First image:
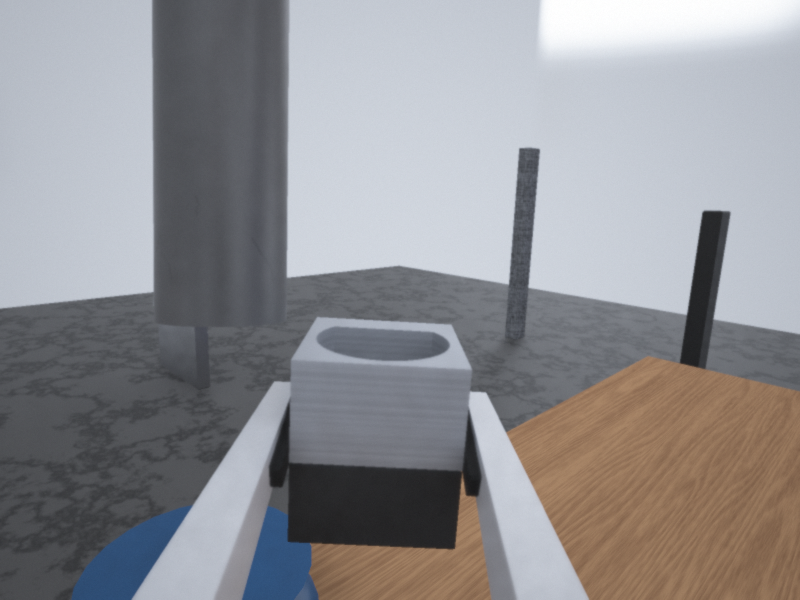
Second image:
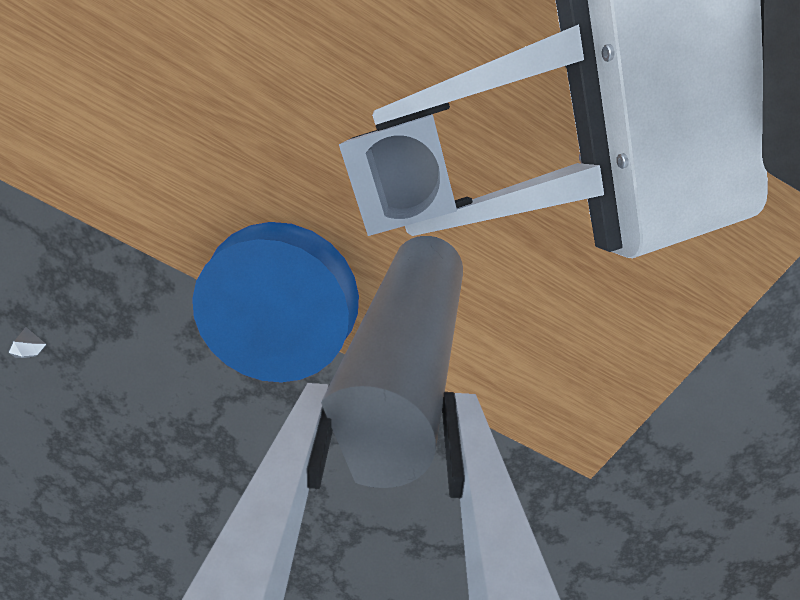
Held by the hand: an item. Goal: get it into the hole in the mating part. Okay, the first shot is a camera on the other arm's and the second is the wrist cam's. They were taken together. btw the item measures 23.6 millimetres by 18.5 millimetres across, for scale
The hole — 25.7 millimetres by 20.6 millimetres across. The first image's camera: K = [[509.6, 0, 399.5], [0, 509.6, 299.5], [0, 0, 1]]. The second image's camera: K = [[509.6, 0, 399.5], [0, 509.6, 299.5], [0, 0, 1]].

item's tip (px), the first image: (222, 320)
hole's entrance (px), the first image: (383, 339)
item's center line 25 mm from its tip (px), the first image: (223, 186)
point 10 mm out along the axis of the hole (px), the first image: (386, 288)
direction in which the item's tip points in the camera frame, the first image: [-0.02, 1.00, 0.06]
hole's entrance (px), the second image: (399, 178)
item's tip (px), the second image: (427, 270)
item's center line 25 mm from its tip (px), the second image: (416, 303)
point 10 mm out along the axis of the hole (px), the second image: (397, 183)
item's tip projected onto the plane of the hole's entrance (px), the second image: (427, 267)
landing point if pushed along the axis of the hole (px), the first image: (222, 331)
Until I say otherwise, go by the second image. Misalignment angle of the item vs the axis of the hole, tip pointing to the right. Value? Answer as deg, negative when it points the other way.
7
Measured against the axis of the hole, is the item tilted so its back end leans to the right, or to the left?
left
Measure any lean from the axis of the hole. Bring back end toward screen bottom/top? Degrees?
Toward screen top, 4°
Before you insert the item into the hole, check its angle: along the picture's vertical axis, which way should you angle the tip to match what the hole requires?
Down
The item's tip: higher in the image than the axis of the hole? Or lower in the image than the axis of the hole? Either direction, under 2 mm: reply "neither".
lower
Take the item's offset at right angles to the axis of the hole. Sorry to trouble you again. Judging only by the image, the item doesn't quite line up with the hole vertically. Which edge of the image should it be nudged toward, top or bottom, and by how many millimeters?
Top, 29 mm
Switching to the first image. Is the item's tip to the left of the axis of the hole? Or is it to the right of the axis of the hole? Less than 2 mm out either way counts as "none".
left
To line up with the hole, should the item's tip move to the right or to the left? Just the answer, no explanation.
right
